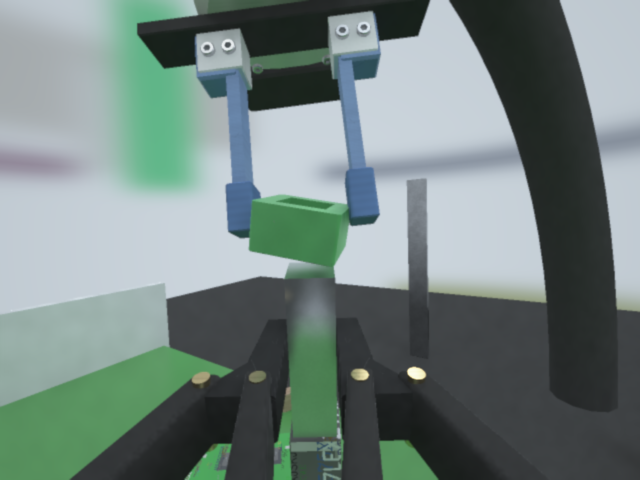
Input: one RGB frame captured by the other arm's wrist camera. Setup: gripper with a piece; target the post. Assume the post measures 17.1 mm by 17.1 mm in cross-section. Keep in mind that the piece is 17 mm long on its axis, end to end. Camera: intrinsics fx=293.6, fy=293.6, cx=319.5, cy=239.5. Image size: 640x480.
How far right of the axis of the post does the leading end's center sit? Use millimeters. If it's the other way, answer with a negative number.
-3
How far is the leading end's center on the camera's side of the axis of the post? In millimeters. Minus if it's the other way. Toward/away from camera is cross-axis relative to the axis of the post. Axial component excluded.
-6
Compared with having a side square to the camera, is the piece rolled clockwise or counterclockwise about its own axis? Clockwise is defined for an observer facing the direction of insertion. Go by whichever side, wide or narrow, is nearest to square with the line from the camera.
Clockwise
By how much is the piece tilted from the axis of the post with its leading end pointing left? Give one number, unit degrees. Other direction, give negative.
9
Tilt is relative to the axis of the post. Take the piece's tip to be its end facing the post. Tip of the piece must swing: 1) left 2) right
2
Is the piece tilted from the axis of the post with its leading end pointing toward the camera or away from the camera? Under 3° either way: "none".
none
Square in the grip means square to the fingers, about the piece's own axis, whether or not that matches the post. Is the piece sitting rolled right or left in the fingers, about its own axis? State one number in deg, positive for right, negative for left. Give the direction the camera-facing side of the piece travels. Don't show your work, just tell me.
-13
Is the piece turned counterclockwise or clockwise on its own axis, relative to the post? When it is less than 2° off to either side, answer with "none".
Clockwise
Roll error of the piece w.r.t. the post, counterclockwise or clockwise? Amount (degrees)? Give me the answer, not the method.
Clockwise, 13°
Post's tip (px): (310, 269)
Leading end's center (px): (301, 248)
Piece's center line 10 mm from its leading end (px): (304, 222)
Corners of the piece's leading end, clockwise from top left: (246, 251), (278, 233), (346, 245), (333, 267)
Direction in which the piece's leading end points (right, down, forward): [-0.13, 0.96, 0.25]
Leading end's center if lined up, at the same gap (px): (309, 252)
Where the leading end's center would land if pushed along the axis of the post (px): (302, 264)
